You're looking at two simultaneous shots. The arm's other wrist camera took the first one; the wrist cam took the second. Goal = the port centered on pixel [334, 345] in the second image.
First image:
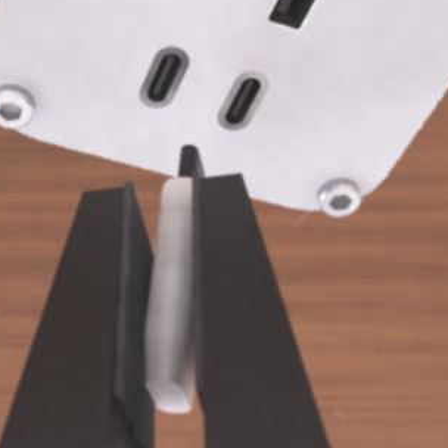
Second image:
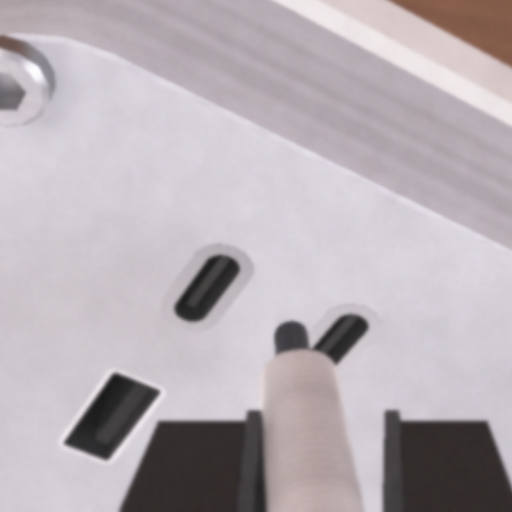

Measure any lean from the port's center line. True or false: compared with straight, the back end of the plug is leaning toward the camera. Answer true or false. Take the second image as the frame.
true
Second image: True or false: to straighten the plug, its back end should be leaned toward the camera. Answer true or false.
false
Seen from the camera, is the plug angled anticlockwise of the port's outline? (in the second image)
Yes
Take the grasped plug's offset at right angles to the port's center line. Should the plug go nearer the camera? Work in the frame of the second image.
No
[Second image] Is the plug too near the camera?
Yes
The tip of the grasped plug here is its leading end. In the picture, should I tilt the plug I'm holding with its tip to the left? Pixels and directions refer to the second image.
No
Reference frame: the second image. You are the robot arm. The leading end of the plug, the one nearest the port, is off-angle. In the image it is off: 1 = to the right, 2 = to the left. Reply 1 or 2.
2
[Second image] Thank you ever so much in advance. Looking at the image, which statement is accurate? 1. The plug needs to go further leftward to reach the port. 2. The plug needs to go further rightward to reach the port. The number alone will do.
2
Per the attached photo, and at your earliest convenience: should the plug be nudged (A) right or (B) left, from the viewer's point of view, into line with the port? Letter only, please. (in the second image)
A
